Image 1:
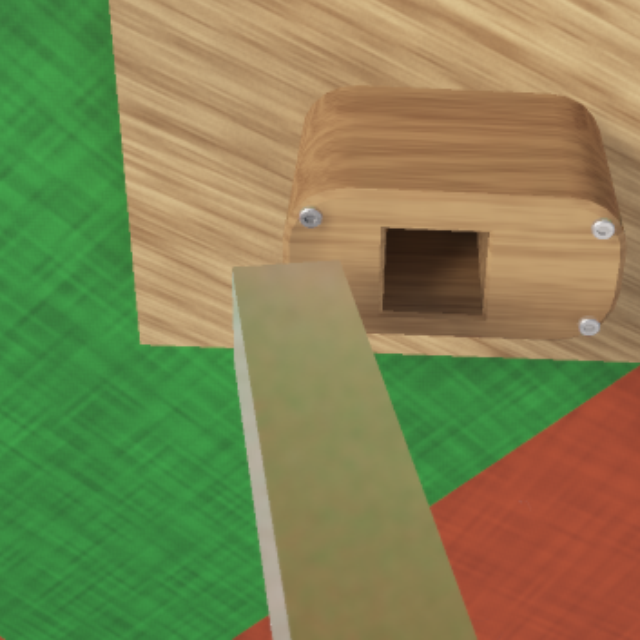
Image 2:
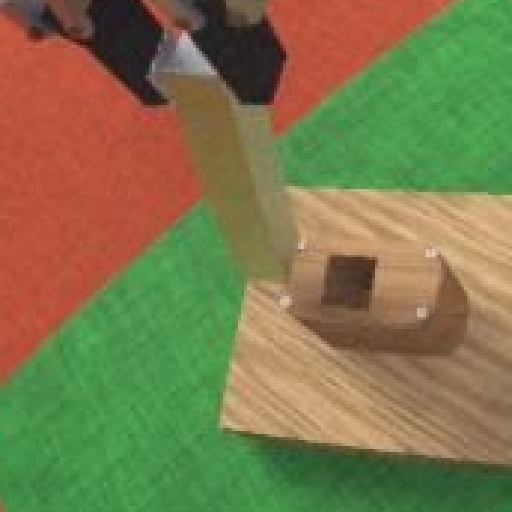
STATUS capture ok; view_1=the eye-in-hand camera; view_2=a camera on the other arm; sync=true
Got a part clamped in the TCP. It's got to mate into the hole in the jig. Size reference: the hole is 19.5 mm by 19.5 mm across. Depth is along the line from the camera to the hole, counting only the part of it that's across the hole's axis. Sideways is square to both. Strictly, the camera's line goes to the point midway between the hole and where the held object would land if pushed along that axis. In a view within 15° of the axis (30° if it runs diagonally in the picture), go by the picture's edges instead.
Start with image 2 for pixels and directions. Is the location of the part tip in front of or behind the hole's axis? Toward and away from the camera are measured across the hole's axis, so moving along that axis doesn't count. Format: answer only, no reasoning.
behind

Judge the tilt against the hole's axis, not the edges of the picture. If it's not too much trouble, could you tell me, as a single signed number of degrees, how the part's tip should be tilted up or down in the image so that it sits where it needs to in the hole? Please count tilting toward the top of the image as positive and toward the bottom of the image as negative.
+16°

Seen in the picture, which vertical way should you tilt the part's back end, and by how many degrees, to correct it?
Down, 16°

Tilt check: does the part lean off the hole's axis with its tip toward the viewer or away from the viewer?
away

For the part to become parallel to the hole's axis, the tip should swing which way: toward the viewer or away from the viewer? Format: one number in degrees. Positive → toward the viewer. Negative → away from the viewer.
3
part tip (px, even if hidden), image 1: (286,310)
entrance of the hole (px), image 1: (434,274)
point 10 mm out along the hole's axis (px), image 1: (435,307)
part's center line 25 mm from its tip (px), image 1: (302,379)
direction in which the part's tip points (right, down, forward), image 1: [-0.23, -0.32, 0.92]
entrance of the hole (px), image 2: (348,281)
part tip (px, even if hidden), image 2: (270,260)
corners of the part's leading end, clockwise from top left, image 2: (255,236), (298,243), (286,285), (241,277)
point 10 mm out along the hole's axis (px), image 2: (338,271)
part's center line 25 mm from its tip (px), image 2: (257,221)
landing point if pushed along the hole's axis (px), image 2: (285,273)
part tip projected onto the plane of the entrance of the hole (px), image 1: (293,264)

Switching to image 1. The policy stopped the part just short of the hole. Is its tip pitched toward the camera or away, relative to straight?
Its tip is pitched away from the camera.

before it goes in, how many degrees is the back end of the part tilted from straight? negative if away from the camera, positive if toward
+12°
